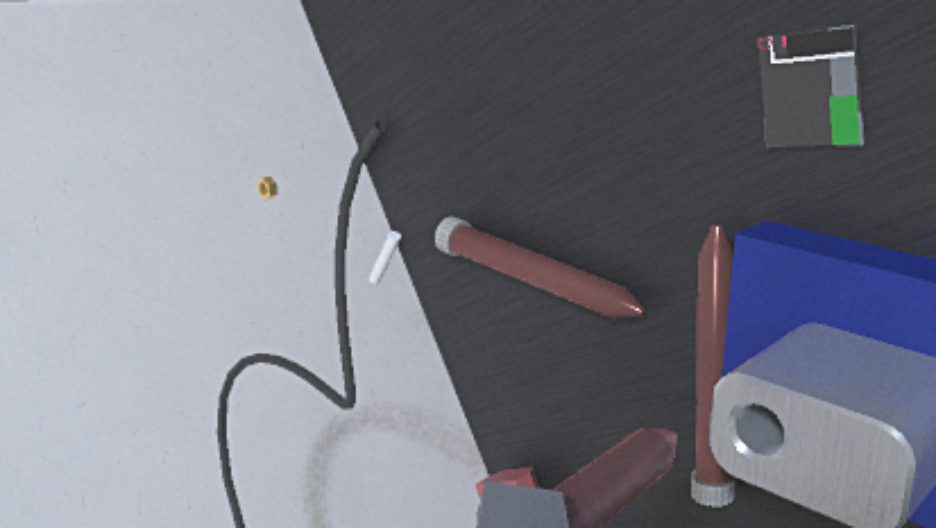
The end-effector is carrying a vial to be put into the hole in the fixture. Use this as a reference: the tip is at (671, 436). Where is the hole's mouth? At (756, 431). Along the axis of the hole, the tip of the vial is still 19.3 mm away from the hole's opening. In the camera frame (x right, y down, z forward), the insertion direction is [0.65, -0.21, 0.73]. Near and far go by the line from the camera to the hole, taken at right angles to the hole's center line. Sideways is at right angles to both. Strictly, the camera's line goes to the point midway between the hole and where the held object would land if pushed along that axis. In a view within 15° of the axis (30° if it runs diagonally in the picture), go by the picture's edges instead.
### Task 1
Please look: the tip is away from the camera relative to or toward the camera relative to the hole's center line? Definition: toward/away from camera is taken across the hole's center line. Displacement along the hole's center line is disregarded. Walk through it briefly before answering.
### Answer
Tip at (671, 436), hole at (756, 431)
Gap along the axis ≈ 19.3 mm
Pushed straight in, it lands at (712, 407)
Its miss has a component of 19.9 px away from the camera
Scale that way ≈ 3.21 px/mm
Offset = 19.9 / 3.21 = 6.2 mm
Final answer: away
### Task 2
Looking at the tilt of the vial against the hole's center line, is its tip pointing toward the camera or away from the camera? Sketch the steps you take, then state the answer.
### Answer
Tip at (671, 436)
30 mm back along its center line: (605, 486)
If it were straight, that would be at (596, 489)
The difference has a component of 8.4 px toward the camera
At about 3.28 px/mm, that's 8.4 / 3.28 = 2.6 mm
Its rear end leans asin(2.6 / 30) = 5° that way, so its tip points away from the camera
Final answer: away
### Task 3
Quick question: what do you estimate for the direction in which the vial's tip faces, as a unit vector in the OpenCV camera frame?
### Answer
[0.59, -0.17, 0.79]
